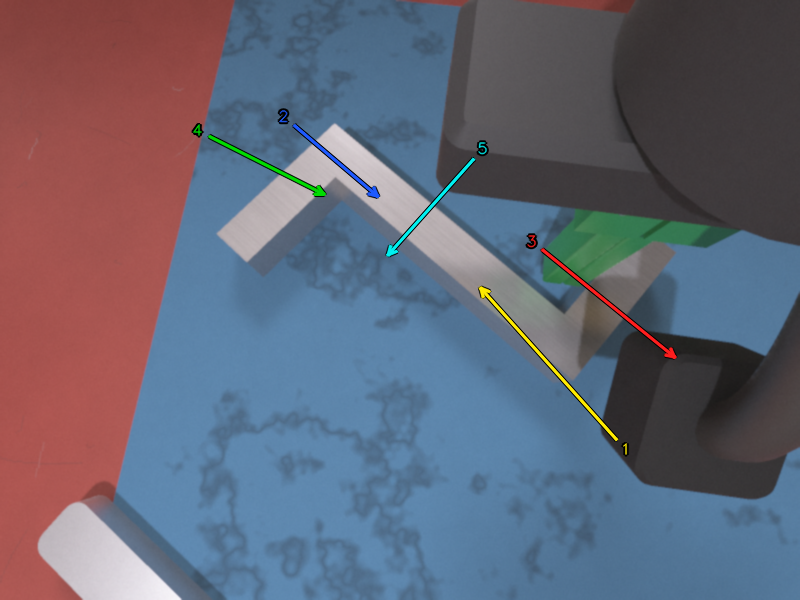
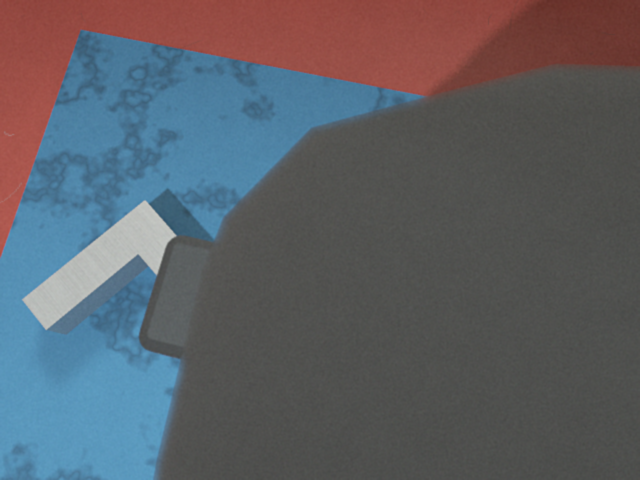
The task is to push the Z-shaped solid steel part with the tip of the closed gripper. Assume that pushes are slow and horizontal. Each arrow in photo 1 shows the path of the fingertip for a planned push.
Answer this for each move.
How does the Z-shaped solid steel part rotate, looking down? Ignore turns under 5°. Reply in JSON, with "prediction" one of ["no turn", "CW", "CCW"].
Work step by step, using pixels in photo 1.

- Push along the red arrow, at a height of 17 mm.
Center of mass: (443, 252)
Path: (542, 250) to (674, 357)
Looking along the push, its line passes 30 mm left of the center of mass.
Pushing on the left turns it clockwise.
Answer: {"prediction": "CW"}
